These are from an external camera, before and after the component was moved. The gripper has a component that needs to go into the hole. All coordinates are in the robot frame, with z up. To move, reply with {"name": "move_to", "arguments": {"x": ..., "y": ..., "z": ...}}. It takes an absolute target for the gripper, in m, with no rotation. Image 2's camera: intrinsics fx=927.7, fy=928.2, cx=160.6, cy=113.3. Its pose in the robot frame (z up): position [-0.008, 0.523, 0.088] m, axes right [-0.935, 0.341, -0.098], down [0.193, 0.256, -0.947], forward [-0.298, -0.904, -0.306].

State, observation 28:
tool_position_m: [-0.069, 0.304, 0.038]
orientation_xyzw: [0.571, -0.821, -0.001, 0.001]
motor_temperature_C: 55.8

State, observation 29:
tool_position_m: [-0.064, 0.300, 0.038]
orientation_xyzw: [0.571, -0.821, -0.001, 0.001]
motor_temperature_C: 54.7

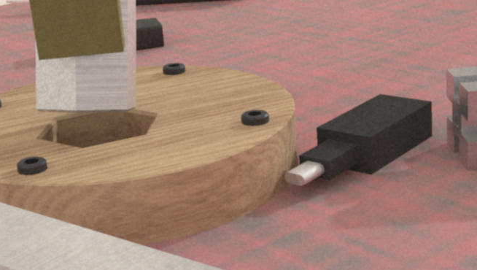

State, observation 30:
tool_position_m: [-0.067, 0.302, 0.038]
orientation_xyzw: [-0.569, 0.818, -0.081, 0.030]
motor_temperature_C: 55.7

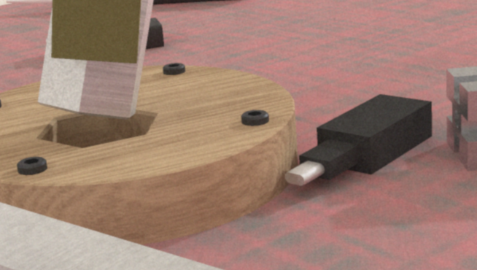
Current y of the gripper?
0.302
